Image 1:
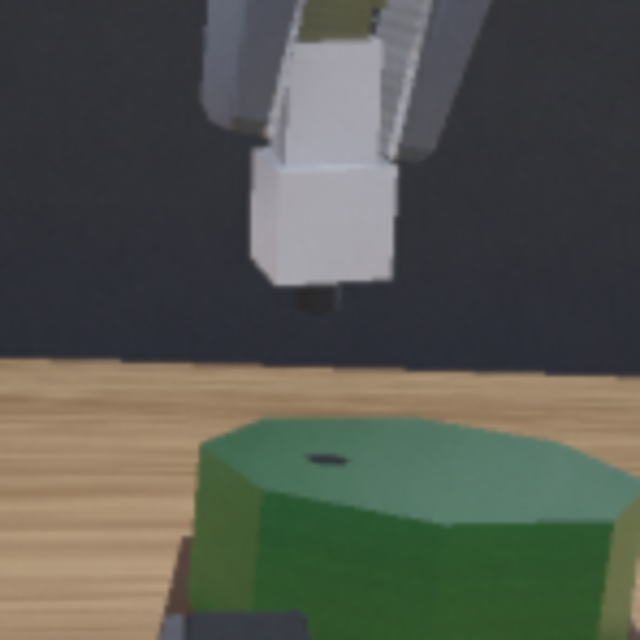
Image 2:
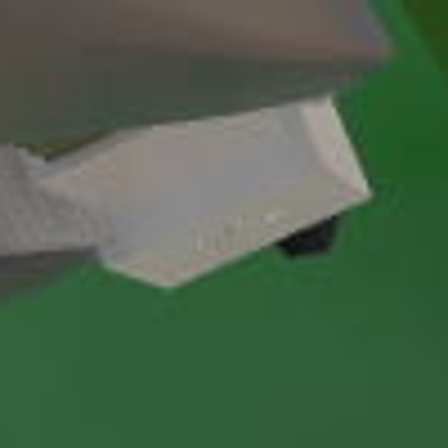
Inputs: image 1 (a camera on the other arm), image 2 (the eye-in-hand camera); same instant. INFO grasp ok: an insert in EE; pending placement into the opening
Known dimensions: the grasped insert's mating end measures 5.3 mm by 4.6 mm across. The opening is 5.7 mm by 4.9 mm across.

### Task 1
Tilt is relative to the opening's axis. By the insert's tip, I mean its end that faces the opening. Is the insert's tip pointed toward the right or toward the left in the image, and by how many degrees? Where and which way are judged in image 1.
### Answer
Toward the right, 3°
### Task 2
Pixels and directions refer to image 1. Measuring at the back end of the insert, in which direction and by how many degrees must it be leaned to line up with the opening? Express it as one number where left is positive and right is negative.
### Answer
-3°
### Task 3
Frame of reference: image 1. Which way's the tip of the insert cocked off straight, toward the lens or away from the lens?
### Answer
Away
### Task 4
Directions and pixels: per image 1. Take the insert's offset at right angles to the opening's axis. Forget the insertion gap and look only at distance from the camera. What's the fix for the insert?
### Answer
Move it away from the camera.
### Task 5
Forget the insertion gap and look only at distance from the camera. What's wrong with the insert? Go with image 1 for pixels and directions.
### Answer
Too close to the camera.
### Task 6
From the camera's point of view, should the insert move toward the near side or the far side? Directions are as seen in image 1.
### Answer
Toward the far side.
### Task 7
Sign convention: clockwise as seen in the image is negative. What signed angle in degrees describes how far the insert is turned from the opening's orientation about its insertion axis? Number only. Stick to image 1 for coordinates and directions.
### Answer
16
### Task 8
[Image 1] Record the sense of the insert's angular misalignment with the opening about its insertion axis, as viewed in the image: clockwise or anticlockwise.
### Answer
anticlockwise
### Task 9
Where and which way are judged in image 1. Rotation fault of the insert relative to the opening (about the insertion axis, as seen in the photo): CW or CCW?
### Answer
CCW
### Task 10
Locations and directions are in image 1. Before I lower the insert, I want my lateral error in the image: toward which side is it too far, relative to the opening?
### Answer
The left.
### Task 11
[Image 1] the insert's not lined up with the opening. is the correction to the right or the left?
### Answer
to the right
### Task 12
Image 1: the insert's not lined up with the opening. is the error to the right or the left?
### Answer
to the left
